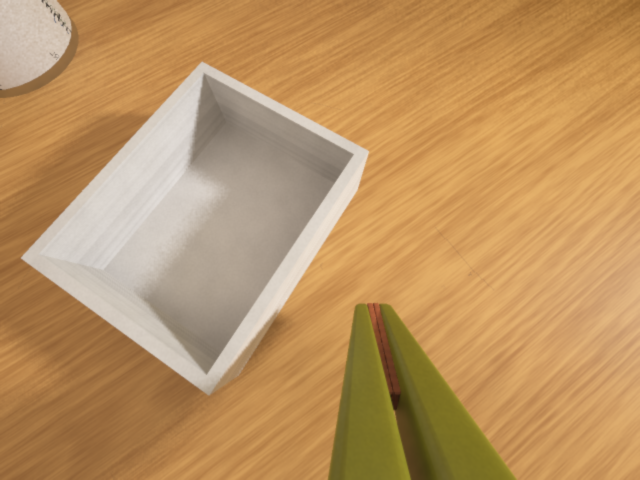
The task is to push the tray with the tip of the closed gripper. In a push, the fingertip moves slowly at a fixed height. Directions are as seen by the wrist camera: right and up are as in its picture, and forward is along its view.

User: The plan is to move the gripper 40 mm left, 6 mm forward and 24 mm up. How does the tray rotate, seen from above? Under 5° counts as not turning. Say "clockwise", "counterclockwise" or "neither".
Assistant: neither
